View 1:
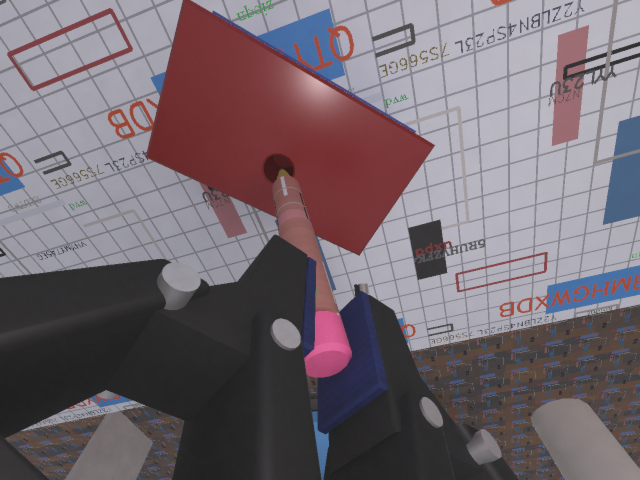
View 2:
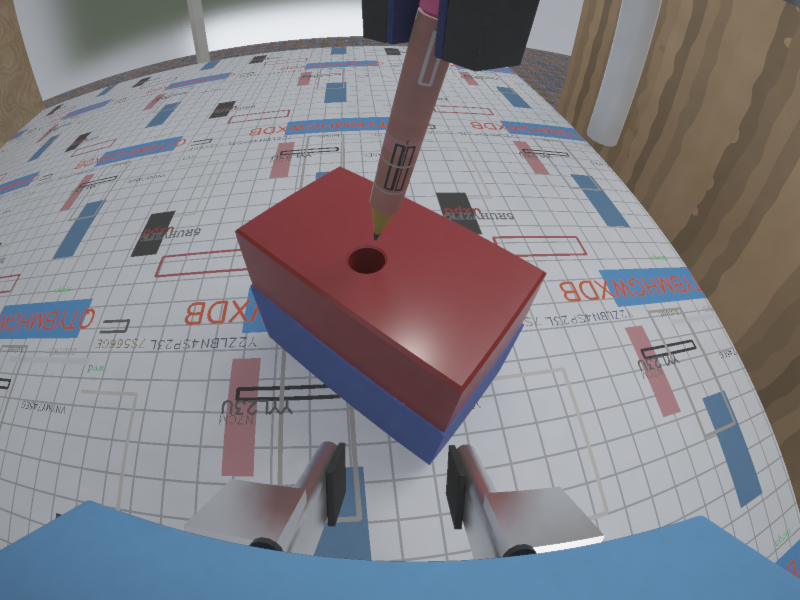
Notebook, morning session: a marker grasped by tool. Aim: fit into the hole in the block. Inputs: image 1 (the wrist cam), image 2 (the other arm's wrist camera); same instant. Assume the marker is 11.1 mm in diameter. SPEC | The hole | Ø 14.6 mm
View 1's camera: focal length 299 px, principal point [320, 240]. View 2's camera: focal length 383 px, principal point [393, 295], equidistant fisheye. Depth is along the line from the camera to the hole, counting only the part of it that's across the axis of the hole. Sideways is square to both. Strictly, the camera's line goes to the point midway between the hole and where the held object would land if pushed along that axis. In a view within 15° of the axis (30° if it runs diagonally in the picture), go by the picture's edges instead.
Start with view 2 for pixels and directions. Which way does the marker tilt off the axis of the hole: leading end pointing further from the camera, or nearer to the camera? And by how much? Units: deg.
Further, 10°
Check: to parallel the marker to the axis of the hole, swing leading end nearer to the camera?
Yes
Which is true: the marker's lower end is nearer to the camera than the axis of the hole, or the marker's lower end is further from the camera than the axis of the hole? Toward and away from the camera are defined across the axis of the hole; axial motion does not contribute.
Further
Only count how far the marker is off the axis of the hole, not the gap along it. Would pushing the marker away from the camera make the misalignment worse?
Yes
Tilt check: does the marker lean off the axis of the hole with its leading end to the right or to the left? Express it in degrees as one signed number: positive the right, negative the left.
-9
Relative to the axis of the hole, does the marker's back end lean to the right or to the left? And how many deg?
Right, 9°
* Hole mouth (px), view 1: [278, 170]
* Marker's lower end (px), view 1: [281, 168]
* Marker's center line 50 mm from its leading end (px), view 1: [295, 228]
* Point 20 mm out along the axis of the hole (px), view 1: [272, 183]
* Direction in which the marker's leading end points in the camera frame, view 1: [-0.19, -0.58, 0.79]
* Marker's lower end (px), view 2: [375, 239]
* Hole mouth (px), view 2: [366, 258]
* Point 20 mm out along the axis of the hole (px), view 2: [366, 219]
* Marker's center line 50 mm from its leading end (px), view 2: [404, 136]
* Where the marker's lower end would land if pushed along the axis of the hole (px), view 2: [375, 254]
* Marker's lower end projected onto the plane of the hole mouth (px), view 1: [283, 163]
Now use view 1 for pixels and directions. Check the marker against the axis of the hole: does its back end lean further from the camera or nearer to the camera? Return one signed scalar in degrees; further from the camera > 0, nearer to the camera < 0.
2
